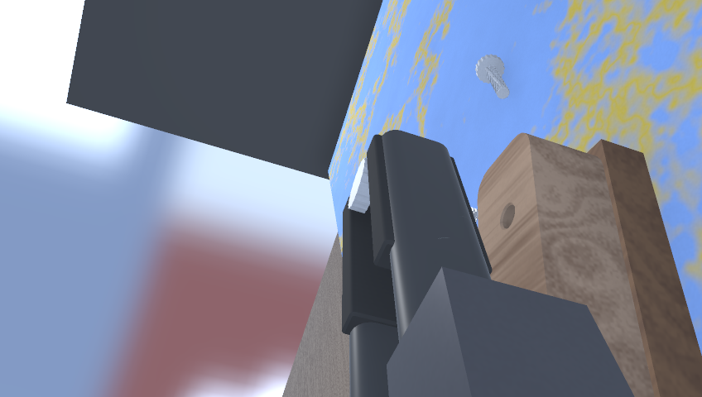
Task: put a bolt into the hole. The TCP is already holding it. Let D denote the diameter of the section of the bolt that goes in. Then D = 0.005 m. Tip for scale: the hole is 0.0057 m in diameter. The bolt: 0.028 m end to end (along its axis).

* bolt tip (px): [473, 219]
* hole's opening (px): [507, 216]
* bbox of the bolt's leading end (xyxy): [469, 208, 478, 229]
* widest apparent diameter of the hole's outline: 25 px
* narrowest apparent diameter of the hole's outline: 11 px
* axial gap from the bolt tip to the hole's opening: 7.0 mm
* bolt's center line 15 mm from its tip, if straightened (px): [413, 201]
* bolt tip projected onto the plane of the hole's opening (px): [501, 226]
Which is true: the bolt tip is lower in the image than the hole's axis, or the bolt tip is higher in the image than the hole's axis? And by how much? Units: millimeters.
2.8 mm lower
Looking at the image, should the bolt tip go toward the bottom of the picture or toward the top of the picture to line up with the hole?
up
